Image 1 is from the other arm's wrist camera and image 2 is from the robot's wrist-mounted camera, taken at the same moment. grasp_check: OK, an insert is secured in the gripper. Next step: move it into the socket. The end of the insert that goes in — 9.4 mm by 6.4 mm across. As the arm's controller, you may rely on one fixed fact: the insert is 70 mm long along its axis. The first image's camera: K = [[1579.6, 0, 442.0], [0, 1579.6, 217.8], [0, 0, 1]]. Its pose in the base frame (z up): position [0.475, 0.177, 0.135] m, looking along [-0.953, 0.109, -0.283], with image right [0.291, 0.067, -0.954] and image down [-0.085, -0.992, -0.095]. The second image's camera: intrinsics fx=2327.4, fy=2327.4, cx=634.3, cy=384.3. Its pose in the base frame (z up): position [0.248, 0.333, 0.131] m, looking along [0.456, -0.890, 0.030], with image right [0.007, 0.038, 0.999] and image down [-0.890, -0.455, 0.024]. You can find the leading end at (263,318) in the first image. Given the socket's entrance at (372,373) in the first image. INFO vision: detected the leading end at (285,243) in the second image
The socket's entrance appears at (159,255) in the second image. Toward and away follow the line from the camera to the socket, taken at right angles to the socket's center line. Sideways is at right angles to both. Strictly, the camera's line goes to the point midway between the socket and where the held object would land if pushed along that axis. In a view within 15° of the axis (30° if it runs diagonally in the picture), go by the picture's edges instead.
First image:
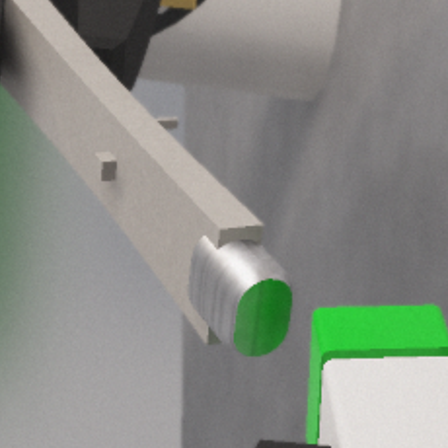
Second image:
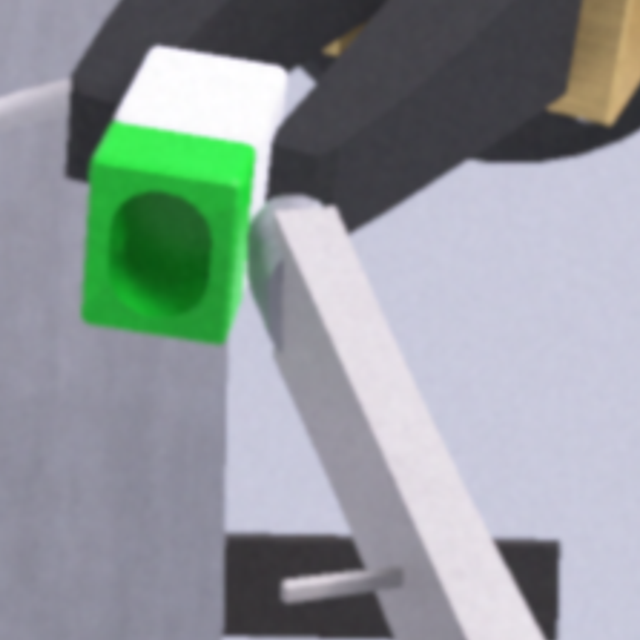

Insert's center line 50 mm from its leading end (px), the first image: (75,100)
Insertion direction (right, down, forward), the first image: [0.18, 0.47, -0.86]
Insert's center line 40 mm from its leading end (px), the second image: (423,551)
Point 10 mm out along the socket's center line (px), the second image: (132,316)
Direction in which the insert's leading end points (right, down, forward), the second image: [-0.33, -0.51, 0.79]
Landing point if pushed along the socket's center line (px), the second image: (291,226)
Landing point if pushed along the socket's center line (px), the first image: (265,336)
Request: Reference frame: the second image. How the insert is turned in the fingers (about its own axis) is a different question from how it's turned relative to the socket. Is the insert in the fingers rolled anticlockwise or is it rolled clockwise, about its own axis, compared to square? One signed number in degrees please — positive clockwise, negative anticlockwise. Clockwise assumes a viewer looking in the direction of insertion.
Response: 0.3
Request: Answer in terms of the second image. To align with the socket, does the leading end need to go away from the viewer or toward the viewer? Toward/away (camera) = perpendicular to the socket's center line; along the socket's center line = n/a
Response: Away
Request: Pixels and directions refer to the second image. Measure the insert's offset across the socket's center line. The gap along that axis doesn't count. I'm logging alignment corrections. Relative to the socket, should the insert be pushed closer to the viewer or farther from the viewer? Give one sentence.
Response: It should be pushed farther from the viewer.
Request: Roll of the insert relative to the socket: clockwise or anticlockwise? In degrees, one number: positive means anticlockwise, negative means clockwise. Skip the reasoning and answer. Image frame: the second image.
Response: 5.1
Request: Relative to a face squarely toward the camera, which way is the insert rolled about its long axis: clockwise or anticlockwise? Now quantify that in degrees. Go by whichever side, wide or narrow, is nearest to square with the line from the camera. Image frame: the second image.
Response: Clockwise, 21.7 degrees
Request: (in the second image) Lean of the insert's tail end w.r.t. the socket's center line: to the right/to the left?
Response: Right
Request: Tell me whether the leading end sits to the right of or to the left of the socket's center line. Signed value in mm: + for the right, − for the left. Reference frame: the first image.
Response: -9
